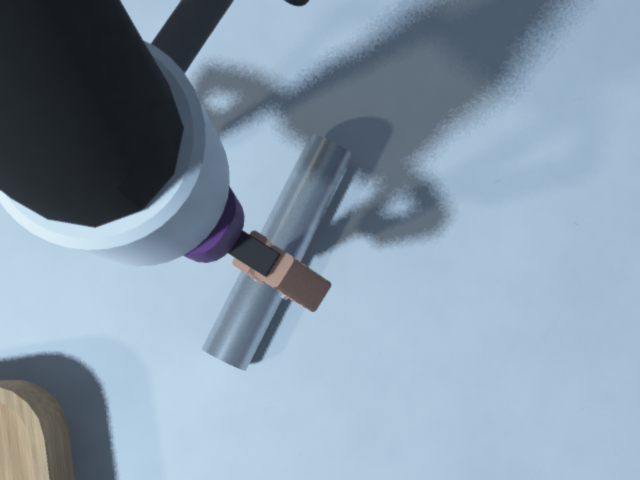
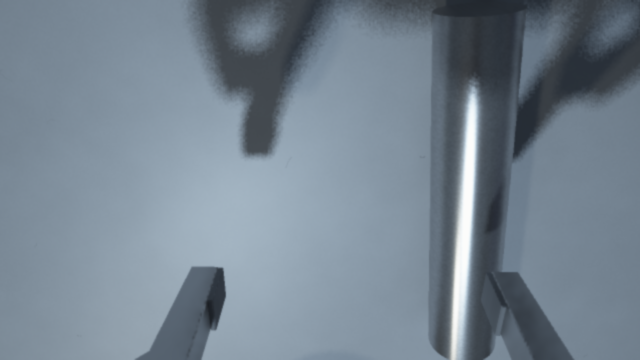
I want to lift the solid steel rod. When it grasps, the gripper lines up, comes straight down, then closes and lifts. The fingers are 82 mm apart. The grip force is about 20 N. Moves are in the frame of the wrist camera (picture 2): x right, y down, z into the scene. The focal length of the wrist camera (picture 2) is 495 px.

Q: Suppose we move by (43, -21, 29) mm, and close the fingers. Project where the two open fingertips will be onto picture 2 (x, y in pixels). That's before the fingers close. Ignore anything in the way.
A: (354, 209) and (572, 212)

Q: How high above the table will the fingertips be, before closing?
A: 11 mm

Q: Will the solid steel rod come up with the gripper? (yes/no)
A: yes

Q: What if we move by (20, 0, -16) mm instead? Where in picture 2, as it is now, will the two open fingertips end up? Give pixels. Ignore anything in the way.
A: (282, 293) and (570, 298)

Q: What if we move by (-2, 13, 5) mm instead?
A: (222, 317) and (472, 321)
